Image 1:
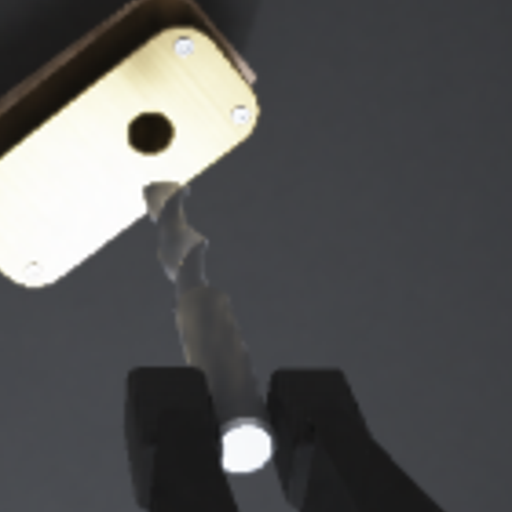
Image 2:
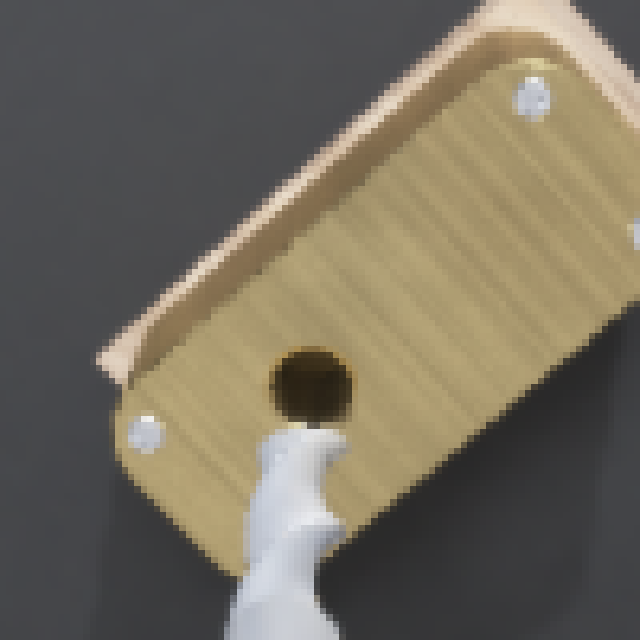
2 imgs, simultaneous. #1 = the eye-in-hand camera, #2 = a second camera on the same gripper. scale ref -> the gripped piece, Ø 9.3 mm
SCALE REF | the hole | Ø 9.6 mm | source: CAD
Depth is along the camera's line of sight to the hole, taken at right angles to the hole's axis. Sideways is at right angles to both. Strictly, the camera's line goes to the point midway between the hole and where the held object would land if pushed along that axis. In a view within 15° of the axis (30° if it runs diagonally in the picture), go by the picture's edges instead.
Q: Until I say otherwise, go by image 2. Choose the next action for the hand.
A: Shift the gripped piece 0.2 cm away from the viewer. Then guide it straight in.
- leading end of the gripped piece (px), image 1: [164, 189]
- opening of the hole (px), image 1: [150, 133]
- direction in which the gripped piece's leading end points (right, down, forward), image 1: [0.00, -0.57, 0.82]
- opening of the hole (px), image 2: [311, 390]
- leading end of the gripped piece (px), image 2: [304, 448]
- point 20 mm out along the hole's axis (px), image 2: [305, 448]
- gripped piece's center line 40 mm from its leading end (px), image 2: [287, 605]
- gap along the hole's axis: 2.6 cm
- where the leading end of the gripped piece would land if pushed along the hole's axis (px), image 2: [312, 373]
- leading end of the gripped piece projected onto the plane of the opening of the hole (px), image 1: [149, 142]
